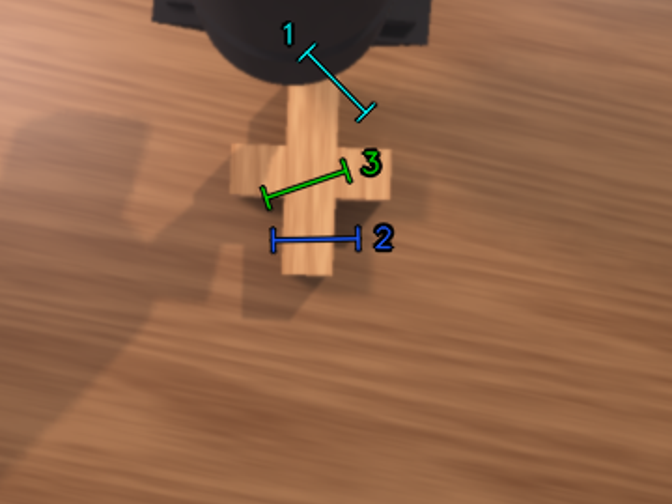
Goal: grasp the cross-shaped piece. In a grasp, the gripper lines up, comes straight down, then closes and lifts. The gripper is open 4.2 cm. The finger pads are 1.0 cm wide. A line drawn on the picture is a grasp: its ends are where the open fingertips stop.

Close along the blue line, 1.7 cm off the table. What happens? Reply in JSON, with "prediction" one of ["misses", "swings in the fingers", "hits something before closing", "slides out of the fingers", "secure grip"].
{"prediction": "secure grip"}
